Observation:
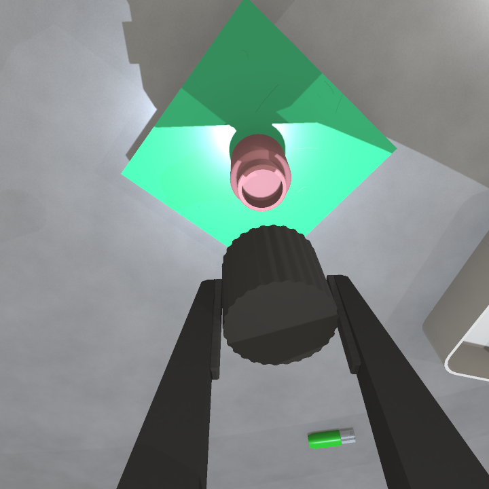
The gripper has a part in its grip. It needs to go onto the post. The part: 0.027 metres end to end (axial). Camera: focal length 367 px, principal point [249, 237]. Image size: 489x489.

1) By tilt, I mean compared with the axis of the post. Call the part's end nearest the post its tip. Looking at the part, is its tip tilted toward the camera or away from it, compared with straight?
toward
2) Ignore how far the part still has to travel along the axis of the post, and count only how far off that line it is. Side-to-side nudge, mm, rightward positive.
1.5 mm
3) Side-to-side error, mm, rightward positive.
-1.5 mm
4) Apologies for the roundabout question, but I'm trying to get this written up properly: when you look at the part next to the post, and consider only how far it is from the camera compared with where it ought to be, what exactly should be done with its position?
Move it farther from the camera
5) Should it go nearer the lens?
No
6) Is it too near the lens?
Yes
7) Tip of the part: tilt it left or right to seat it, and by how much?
Right by 2°
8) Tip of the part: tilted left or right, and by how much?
Left by 2°
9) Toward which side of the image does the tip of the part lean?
Left
